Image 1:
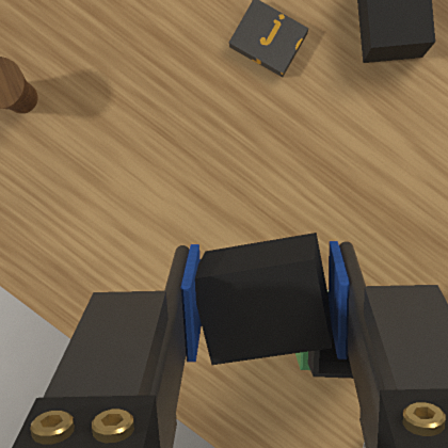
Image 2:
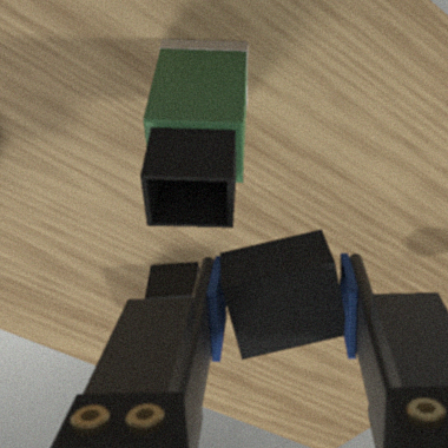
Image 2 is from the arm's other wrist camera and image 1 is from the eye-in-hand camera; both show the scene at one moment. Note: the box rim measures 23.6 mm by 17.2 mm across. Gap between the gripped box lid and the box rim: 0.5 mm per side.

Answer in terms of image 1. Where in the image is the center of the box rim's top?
x=359, y=345
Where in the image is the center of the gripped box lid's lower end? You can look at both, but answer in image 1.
x=268, y=281
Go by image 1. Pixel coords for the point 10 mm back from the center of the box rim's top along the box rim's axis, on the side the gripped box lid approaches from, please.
x=364, y=351
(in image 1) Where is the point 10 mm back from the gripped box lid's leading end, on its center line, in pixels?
x=265, y=297
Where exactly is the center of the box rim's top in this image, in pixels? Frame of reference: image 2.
x=188, y=202
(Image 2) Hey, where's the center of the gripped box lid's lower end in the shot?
x=278, y=274
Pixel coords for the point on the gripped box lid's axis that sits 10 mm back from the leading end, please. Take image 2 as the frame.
x=282, y=292
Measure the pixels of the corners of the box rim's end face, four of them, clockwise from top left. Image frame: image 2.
x=139, y=175, x=232, y=178, x=233, y=228, x=146, y=226
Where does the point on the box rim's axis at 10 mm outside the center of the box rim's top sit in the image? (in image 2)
x=185, y=228
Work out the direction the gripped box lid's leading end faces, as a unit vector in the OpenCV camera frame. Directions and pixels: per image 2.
[-0.10, -0.45, 0.89]
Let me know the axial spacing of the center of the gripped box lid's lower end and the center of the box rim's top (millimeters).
10.1
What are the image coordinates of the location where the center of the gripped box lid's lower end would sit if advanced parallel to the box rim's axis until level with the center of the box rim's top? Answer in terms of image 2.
x=278, y=249
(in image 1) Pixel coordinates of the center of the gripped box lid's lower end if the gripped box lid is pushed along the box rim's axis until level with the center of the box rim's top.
x=268, y=280
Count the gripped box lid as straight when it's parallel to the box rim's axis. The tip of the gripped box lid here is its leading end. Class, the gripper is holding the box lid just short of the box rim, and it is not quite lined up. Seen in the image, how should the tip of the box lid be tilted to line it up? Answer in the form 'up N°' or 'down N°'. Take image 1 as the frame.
down 18°
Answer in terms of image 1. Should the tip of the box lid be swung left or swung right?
It should be swung left.
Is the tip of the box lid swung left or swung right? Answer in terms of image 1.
It's swung right.
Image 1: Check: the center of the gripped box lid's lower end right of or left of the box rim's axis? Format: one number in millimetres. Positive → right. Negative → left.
-23.8
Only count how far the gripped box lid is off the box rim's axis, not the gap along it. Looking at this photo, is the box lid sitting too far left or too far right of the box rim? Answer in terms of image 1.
It's sitting too far left.
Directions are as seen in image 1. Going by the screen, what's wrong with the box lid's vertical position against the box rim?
It's high
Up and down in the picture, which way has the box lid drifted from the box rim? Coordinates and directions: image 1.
Up
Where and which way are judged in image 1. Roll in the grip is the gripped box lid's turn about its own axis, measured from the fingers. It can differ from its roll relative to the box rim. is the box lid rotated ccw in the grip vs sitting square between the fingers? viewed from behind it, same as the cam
yes
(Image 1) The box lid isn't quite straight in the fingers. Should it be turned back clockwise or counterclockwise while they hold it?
It should be turned back clockwise, 10 degrees.
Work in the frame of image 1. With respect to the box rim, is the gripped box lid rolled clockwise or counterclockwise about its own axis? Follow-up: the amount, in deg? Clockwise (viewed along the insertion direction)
13 deg counterclockwise
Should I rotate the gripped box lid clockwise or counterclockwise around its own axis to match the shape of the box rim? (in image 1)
Clockwise
